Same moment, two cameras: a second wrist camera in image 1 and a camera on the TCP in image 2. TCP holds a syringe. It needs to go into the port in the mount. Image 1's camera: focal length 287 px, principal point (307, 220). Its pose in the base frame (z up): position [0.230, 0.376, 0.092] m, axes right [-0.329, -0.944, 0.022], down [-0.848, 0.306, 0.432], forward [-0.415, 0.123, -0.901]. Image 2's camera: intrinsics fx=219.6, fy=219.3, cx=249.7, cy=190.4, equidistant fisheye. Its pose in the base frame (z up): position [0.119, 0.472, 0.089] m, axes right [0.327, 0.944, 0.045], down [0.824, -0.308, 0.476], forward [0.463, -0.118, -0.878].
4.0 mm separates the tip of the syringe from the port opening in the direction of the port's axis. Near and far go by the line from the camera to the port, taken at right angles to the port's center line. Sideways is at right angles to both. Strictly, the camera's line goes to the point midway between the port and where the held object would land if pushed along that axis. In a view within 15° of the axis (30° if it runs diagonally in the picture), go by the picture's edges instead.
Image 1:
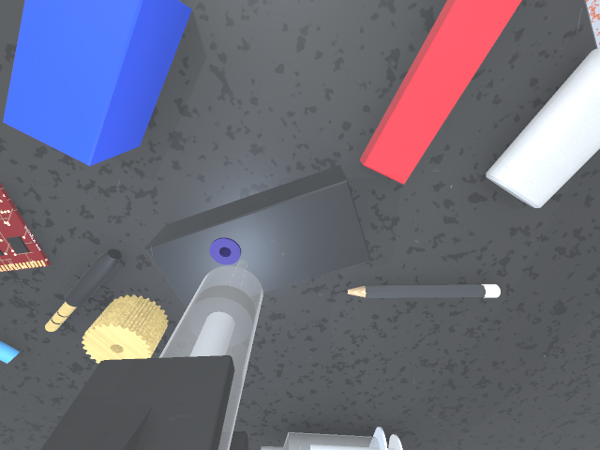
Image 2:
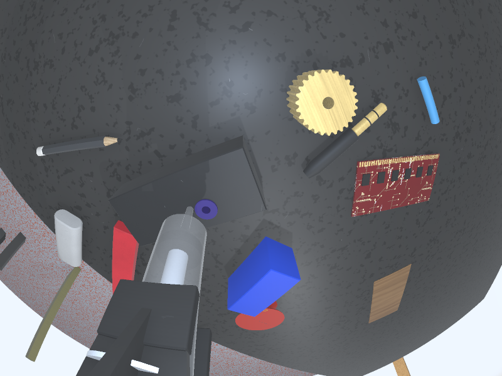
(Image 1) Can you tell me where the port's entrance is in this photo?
(225, 252)

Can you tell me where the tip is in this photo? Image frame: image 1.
(243, 263)

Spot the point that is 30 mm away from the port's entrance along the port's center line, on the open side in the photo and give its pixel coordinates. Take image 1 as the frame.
(204, 298)

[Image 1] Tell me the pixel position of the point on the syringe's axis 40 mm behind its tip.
(216, 333)

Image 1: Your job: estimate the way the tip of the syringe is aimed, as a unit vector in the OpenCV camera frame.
[0.00, -0.39, 0.92]

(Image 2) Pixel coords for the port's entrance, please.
(206, 210)

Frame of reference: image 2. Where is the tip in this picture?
(190, 209)

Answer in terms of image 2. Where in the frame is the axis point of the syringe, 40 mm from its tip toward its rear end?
(176, 264)

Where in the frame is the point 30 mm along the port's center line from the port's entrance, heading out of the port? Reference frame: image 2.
(198, 245)

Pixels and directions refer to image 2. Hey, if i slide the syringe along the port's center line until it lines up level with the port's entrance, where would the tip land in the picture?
(191, 205)

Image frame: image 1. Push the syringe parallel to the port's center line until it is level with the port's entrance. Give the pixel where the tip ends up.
(244, 258)

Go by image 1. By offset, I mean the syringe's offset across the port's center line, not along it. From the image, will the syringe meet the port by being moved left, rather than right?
Yes

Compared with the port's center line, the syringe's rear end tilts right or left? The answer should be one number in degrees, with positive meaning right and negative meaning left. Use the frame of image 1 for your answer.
-2.0

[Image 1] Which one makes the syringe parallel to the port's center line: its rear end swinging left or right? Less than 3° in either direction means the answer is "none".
none

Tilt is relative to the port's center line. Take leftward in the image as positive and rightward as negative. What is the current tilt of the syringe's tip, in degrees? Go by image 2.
1.9°

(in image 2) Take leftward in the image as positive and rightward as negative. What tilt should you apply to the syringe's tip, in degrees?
-1.9°
